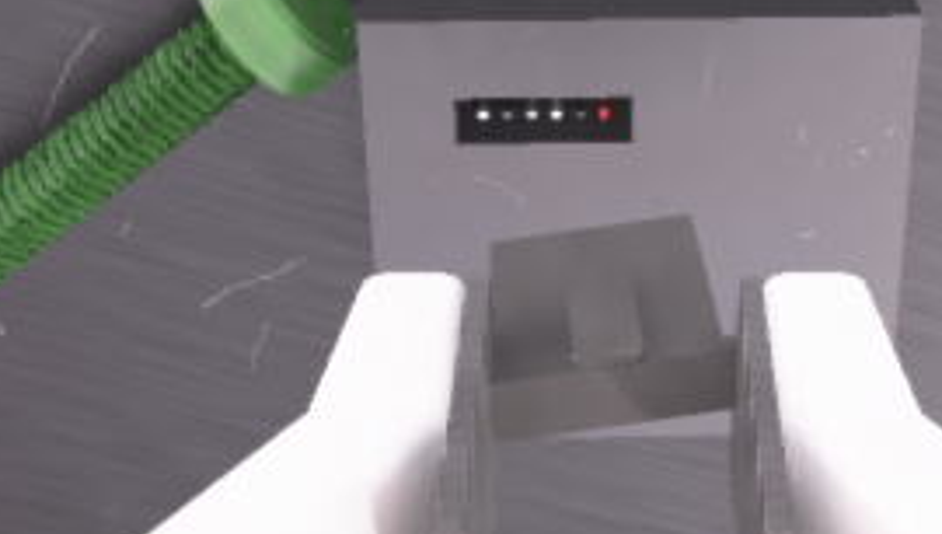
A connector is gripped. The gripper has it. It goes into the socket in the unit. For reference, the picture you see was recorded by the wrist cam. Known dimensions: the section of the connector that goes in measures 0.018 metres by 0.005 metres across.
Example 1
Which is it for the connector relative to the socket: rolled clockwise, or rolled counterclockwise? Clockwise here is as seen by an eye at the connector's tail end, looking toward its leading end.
counterclockwise

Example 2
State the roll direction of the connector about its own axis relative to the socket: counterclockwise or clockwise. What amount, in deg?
counterclockwise, 7°

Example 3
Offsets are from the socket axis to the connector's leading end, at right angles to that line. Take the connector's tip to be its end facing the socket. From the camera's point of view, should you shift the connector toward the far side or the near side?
The far side

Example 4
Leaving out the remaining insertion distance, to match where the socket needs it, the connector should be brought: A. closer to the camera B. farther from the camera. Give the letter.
B

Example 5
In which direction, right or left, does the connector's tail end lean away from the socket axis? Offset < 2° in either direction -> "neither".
right

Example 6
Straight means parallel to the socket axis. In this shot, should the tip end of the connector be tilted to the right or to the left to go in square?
It should be tilted to the right.

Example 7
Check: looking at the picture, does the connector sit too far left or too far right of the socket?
Too far right

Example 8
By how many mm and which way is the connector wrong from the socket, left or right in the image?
5 mm right

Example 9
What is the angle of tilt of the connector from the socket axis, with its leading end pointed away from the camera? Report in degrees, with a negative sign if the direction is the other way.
2

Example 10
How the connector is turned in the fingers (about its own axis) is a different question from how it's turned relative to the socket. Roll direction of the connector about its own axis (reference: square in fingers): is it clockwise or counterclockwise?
counterclockwise

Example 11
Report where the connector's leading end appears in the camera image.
x=593, y=250

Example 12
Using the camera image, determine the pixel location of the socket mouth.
x=544, y=120

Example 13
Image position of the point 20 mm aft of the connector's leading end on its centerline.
x=611, y=370

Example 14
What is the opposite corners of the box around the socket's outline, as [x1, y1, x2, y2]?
[453, 96, 632, 144]

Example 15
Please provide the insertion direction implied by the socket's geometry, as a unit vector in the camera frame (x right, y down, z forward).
[-0.03, -0.48, 0.88]

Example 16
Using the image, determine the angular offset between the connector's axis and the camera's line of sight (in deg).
29°

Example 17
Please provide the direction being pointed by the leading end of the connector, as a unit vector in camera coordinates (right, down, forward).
[-0.08, -0.45, 0.89]

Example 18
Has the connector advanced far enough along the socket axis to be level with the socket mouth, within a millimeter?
no

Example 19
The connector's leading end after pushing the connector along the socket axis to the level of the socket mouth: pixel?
x=588, y=113
